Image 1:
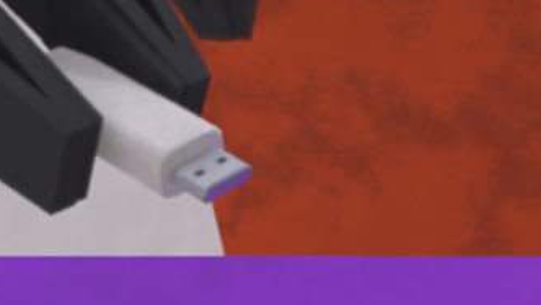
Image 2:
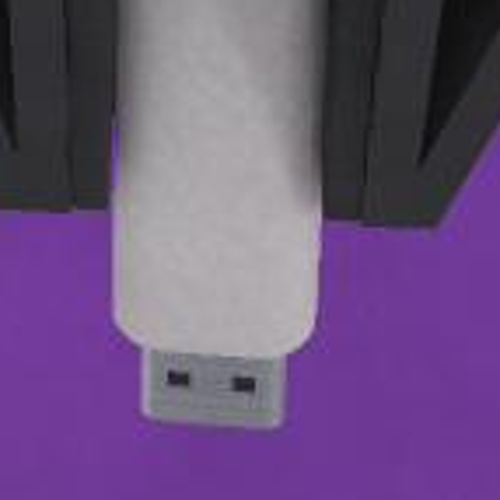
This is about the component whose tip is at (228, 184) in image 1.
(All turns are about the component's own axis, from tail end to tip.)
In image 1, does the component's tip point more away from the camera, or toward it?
Toward

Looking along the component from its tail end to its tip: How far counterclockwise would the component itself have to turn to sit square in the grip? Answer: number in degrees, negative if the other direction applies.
4.6
